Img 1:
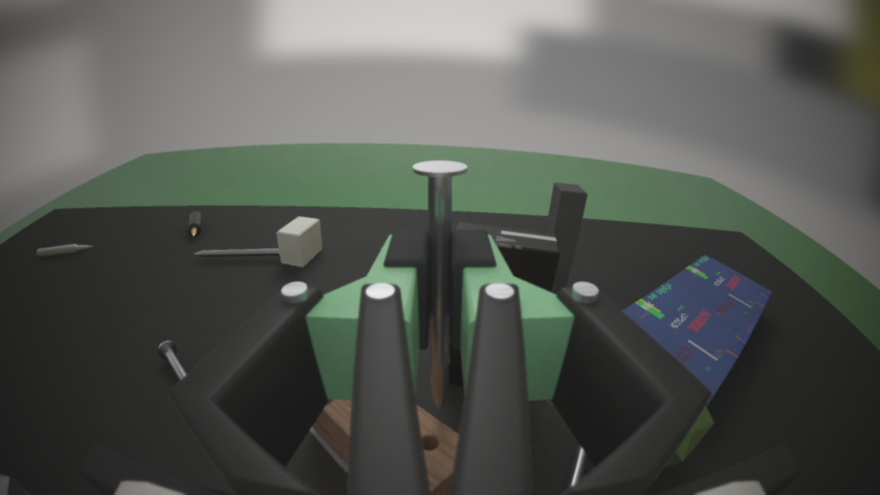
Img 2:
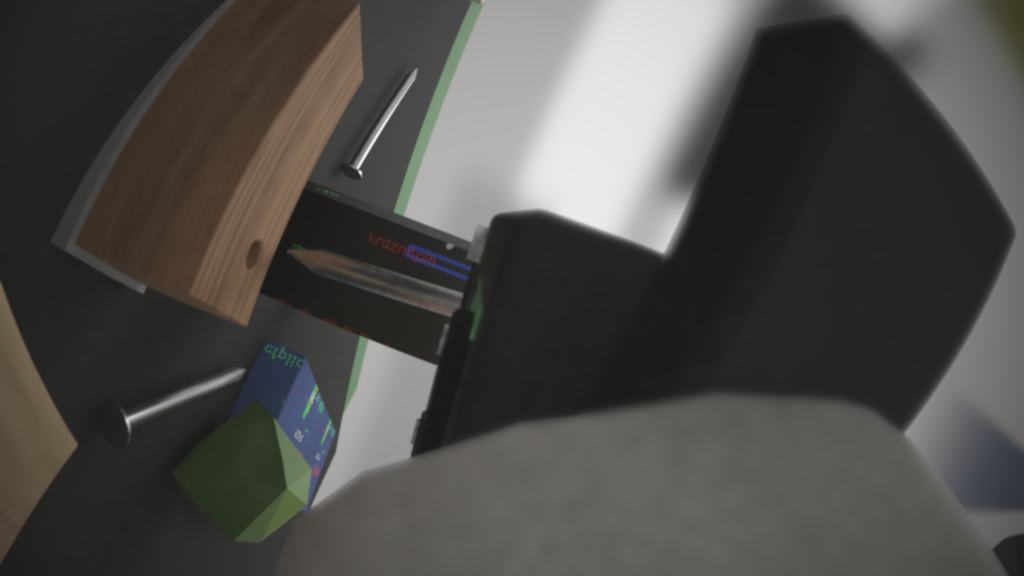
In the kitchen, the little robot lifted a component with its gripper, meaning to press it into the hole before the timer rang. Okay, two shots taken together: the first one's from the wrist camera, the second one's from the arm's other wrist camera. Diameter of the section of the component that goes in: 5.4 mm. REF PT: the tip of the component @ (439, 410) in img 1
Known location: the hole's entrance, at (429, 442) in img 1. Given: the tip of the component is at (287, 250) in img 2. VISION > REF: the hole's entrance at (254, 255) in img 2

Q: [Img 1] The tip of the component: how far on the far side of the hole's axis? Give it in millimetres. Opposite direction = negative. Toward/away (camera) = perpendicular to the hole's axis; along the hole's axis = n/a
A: 11.9
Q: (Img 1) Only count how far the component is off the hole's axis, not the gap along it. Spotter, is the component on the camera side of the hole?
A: No
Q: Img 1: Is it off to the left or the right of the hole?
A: right
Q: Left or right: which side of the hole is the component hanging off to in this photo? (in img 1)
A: right
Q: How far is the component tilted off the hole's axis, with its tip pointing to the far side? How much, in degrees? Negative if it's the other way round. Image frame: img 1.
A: 1
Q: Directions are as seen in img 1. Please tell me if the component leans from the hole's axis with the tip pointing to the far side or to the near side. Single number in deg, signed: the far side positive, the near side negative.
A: 1
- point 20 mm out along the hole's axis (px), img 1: (427, 401)
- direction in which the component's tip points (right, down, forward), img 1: [0.00, 0.90, 0.43]
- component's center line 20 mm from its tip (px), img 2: (371, 278)
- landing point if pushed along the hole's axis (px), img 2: (280, 248)
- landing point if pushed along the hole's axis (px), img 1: (440, 413)
